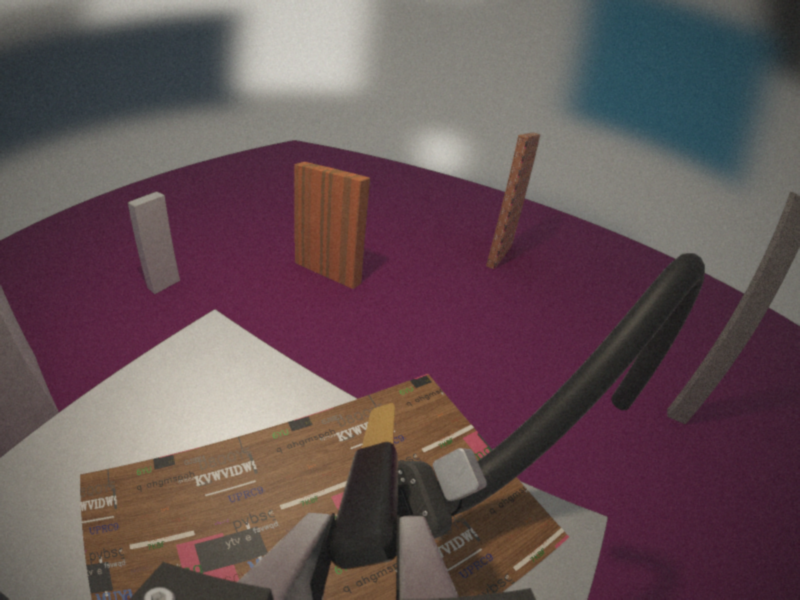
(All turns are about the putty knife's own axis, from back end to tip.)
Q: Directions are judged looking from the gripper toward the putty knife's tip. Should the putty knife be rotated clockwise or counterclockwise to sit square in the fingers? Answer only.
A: Clockwise

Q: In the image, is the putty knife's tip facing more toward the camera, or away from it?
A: Away

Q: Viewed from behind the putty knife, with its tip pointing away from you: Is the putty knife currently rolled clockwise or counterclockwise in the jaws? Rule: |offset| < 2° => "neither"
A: Counterclockwise
